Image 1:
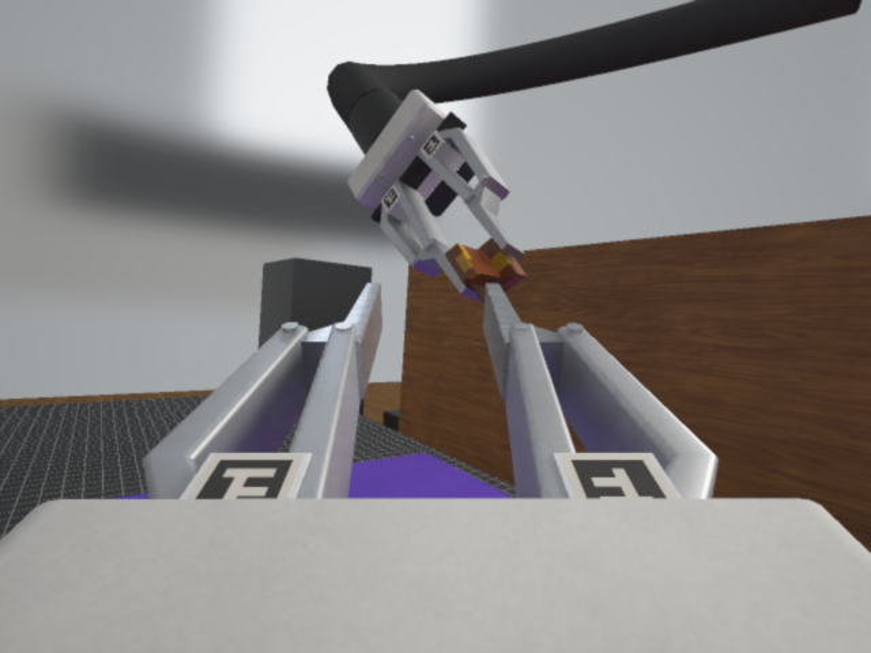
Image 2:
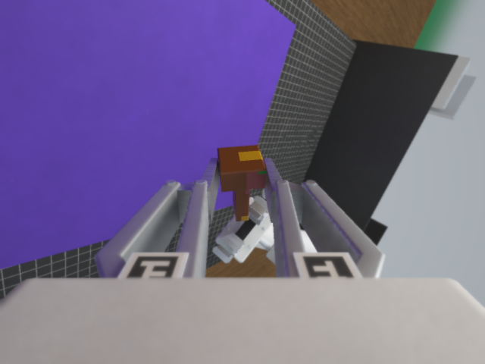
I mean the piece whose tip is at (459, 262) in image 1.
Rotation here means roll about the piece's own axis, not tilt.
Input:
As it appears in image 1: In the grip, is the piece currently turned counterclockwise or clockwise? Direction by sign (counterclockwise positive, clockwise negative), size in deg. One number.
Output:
-8

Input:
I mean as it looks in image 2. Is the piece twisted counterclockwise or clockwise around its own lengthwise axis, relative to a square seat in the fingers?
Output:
Counterclockwise

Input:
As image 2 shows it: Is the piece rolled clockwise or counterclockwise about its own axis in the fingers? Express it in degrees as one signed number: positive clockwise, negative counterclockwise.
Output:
-8
